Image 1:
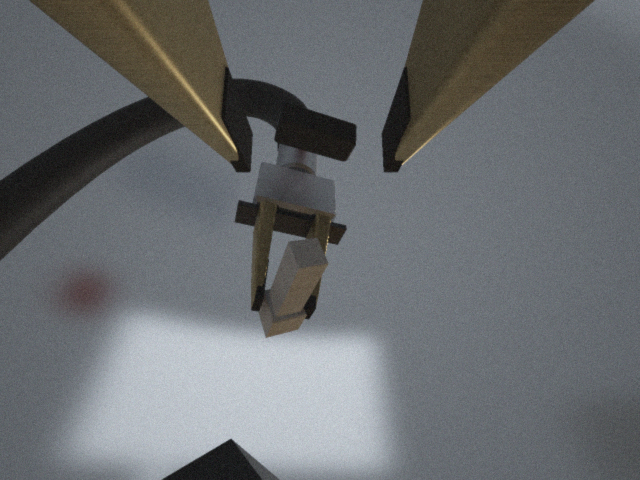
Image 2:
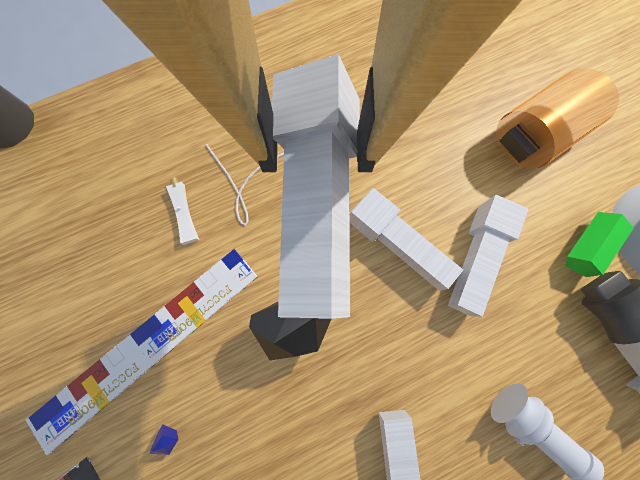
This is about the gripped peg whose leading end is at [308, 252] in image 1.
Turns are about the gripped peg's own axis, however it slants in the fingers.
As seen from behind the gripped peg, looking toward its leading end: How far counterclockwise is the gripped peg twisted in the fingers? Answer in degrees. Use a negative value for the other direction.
-23
